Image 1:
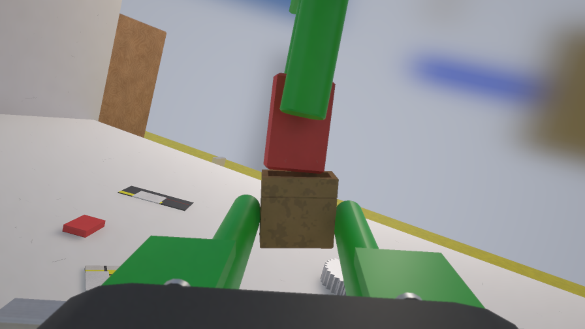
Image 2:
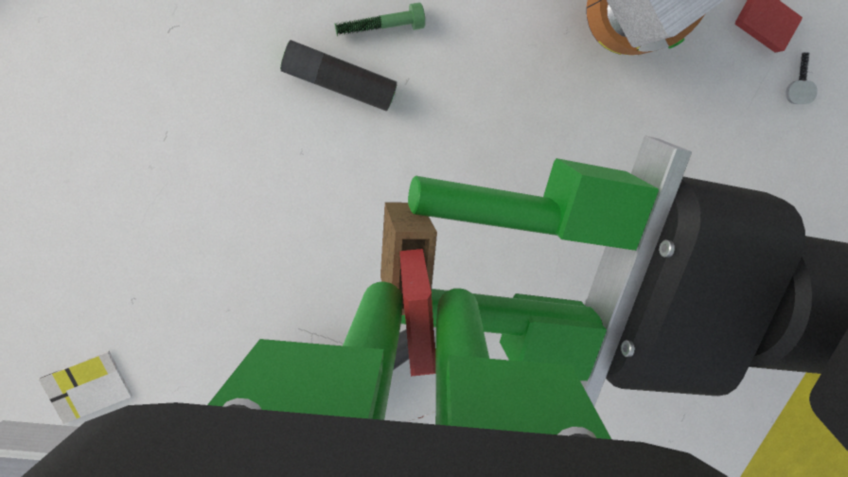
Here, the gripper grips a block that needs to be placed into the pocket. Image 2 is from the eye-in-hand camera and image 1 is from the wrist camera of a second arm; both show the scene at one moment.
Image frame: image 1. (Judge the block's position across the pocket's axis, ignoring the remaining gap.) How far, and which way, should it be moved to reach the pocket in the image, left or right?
1.9 mm right
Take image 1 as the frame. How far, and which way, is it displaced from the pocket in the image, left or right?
1.9 mm left
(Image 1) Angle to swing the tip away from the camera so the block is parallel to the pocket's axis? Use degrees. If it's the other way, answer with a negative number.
7
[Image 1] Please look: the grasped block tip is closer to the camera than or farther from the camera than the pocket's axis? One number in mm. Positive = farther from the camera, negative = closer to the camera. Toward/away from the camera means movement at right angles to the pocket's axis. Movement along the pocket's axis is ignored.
-0.5
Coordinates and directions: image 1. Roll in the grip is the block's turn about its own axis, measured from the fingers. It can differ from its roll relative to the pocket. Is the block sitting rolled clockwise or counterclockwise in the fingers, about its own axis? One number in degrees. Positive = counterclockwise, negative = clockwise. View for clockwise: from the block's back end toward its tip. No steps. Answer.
9
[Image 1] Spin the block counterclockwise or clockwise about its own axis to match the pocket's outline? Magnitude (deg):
clockwise, 9 deg
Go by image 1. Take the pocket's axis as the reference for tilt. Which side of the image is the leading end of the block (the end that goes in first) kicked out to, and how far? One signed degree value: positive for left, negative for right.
4°
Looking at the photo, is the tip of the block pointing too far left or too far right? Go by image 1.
It's pointing too far left.
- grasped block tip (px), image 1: (293, 170)
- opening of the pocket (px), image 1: (299, 174)
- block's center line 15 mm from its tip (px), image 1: (299, 125)
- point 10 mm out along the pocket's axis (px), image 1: (300, 144)
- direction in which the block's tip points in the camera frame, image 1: [-0.12, 0.99, 0.08]
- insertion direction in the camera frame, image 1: [-0.06, 0.98, 0.20]
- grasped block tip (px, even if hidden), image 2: (413, 283)
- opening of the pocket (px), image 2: (413, 274)
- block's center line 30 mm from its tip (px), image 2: (420, 336)
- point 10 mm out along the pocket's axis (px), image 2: (419, 292)
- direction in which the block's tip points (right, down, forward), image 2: [-0.08, -0.29, 0.95]
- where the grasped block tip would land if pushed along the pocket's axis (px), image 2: (413, 281)
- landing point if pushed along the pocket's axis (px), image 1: (293, 174)
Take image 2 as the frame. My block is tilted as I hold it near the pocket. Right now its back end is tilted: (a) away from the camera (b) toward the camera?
b
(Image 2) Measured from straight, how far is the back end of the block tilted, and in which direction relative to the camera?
7°, toward the camera
